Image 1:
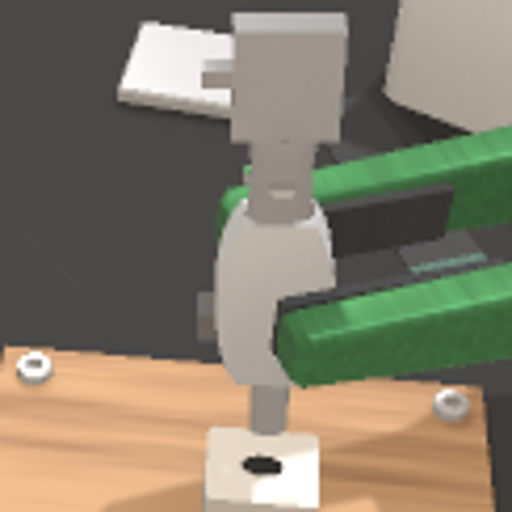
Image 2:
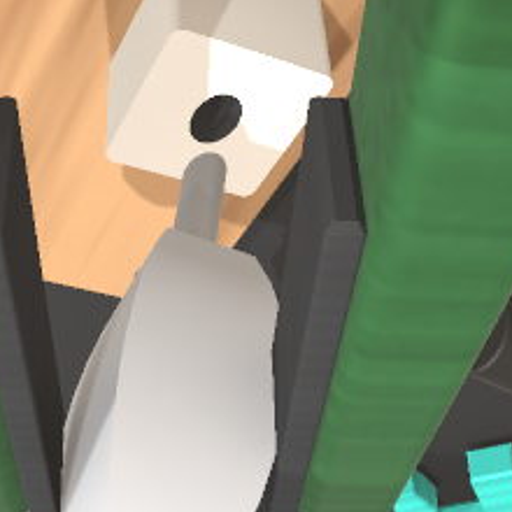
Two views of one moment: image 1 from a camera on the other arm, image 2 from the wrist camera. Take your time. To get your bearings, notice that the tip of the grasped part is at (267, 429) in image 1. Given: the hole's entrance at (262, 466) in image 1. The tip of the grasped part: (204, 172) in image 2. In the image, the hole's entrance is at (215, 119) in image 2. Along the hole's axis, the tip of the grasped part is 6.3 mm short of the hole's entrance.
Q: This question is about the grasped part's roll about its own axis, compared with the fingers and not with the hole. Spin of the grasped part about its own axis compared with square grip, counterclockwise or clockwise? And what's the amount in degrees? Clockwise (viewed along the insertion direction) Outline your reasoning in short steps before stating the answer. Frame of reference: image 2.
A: Across its leading end, its midline runs from (186, 166) to (223, 178)
Square in the fingers, that would run from (184, 170) to (224, 174)
So it's rolled about 20° clockwise
=> Clockwise, 20 degrees

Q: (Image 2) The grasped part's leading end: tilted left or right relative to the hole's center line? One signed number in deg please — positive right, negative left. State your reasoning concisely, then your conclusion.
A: Leading end at (204, 172)
20 mm back along its center line: (169, 395)
If it were straight, that would be at (210, 395)
The difference has a component of 41.6 px left
At about 15.01 px/mm, that's 41.6 / 15.01 = 2.8 mm
Its back end leans asin(2.8 / 20) = 8° that way, so its leading end points right
=> 8

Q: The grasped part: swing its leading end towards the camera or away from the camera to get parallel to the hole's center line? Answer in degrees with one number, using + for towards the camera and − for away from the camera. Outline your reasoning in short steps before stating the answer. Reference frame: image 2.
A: If it were straight, the grasped part would be seen about 48° from end-on
It's seen about 49° from end-on
Its back end leans 49 - 48 = 1° away from the camera, so its leading end points towards the camera
=> -1

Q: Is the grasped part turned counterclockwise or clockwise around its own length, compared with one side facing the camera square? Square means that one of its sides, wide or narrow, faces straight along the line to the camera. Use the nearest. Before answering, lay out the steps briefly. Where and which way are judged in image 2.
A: Across its leading end, its midline runs from (186, 166) to (223, 178)
Square to the camera, that would run from (184, 169) to (224, 175)
So it's rolled about 15° clockwise
=> Clockwise

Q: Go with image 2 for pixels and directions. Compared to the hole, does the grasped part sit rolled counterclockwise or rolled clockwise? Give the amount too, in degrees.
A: Counterclockwise, 2 degrees

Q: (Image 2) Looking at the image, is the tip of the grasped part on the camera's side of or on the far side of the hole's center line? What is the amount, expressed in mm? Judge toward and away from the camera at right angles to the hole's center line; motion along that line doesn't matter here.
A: Camera's side, 0.5 mm
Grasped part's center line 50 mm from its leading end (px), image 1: (285, 96)
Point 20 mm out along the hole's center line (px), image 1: (278, 363)
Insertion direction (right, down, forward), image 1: [-0.04, 0.67, 0.74]
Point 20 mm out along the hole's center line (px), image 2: (223, 321)
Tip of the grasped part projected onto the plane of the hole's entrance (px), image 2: (202, 115)
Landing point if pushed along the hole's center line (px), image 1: (263, 460)
